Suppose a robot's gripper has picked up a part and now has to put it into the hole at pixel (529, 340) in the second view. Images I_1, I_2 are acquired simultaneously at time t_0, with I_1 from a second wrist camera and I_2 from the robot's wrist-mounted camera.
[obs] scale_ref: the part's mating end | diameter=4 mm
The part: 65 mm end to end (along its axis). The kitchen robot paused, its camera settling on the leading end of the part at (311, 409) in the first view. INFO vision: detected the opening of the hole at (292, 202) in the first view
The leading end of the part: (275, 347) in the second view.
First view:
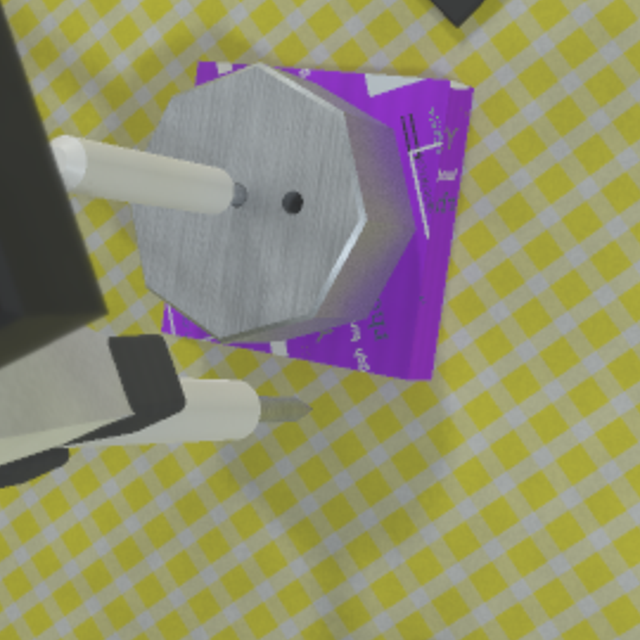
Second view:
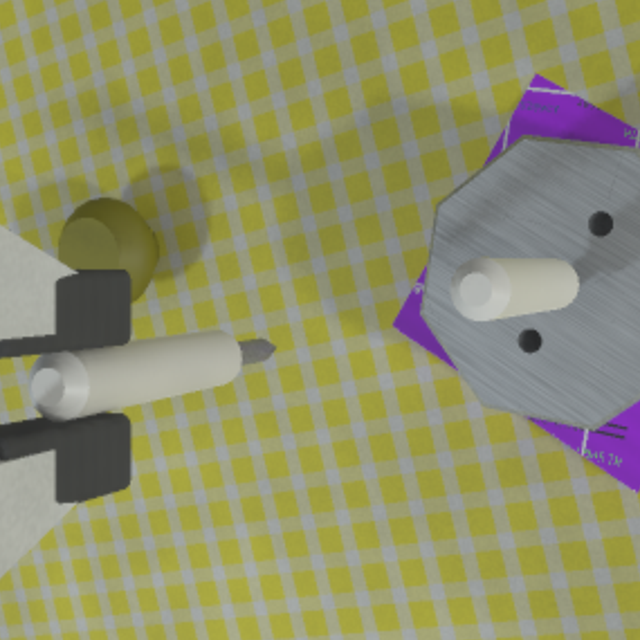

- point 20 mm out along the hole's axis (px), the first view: (234, 191)
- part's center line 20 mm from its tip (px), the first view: (242, 409)
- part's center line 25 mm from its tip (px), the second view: (207, 359)
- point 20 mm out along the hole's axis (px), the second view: (497, 349)
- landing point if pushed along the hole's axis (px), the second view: (329, 339)
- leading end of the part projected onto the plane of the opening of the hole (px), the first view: (369, 401)

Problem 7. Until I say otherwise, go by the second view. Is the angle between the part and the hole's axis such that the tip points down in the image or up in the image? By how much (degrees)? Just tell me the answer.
0.7° up

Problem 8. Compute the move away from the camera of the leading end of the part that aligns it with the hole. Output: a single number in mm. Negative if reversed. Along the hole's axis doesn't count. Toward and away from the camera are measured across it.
-38.5

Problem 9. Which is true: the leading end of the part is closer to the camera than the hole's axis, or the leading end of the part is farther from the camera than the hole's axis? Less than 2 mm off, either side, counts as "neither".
farther

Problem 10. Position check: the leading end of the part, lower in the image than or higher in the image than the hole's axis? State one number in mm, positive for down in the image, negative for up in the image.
-7.0

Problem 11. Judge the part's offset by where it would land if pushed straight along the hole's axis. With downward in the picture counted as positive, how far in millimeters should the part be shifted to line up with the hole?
+7.0 mm

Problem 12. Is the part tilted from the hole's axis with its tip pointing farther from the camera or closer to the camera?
farther

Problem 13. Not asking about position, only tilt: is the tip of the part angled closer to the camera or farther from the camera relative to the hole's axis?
farther
